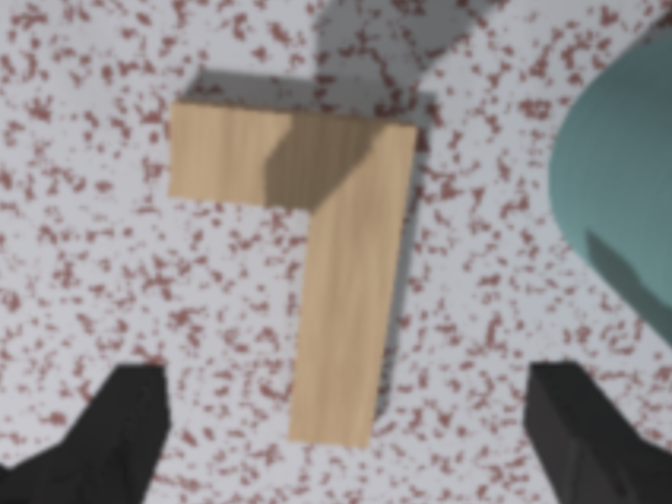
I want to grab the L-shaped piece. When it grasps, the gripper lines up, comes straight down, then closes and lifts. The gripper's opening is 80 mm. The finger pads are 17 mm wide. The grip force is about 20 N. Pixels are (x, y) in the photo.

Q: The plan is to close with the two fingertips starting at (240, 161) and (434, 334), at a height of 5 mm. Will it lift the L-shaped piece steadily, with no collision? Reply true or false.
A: false
